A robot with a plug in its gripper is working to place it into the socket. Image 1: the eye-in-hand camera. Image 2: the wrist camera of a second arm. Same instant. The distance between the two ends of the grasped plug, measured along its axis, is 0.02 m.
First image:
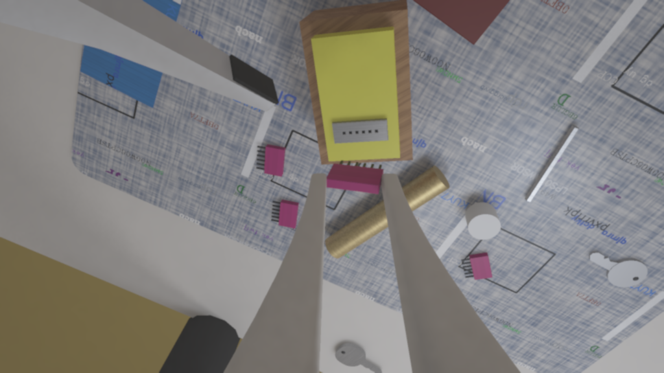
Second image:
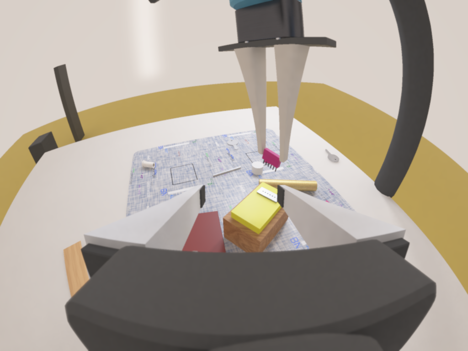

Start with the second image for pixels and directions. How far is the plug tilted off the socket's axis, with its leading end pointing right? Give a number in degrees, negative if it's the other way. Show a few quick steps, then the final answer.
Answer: Leading end at (269,167)
20 mm back along its center line: (273,152)
If it were straight, that would be at (271,152)
The difference has a component of 2.0 px right
At about 0.93 px/mm, that's 2.0 / 0.93 = 2.2 mm
Its rear end leans asin(2.2 / 20) = 6° that way, so its leading end points left
Answer: -6
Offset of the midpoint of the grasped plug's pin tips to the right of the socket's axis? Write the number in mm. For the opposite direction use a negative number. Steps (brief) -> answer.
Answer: Leading end at (269,167), socket at (268,194)
Gap along the axis ≈ 41.0 mm
Pushed straight in, it lands at (265,193)
Its miss has a component of 3.6 px left
Scale that way ≈ 0.79 px/mm
Offset = 3.6 / 0.79 = 4.6 mm
Answer: -4.6
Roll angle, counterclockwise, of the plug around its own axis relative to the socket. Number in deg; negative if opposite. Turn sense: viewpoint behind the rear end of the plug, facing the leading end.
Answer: -7
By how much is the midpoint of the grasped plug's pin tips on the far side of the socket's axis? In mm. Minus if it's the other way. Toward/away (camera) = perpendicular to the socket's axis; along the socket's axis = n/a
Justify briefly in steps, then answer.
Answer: The second image: leading end at (269,167), socket at (268,194)
The first image: leading end at (361,163), socket at (360,132)
Let g be the gap along the axis, d the offset away from the second image's camera, and s the offset to the right in the second image
s ≈ -4.6 mm
In the second image it looks 29.8 mm out along the axis: 0.73 g + 0.69 d + 0.01 s = 29.8
In the first image it looks 3.5 mm across the axis (right is positive): 0.67 d - 0.74 s = 3.5
Solving: g = 40.7 mm, d = 0.1 mm
Answer: 0.1
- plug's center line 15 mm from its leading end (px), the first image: (354,180)
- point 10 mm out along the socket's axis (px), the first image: (358,139)
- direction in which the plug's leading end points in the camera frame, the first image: [0.25, -0.52, 0.82]
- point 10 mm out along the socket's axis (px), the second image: (269,188)
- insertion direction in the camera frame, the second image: [-0.01, 0.78, 0.63]
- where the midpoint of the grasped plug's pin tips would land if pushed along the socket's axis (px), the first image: (367,128)
